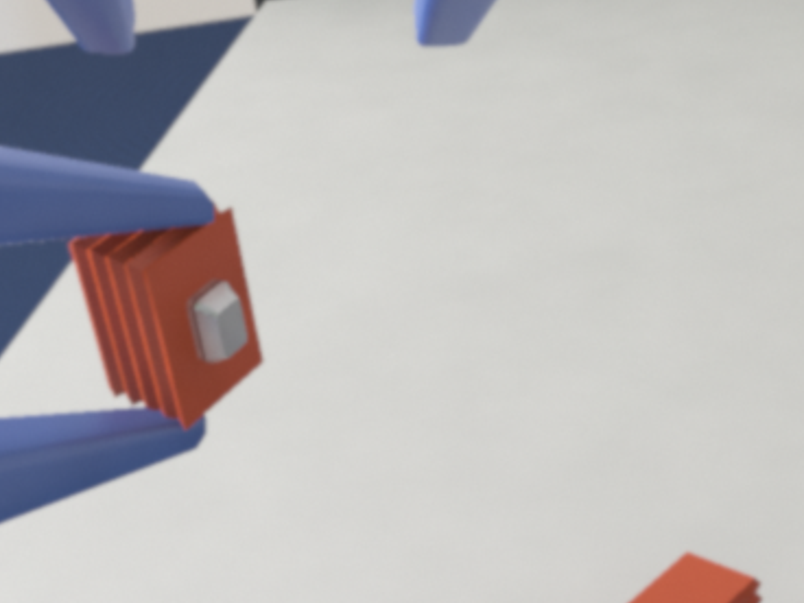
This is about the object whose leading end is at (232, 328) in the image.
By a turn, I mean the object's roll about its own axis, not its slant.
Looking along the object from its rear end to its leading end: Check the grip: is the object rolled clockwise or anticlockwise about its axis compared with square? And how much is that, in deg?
clockwise, 18 degrees
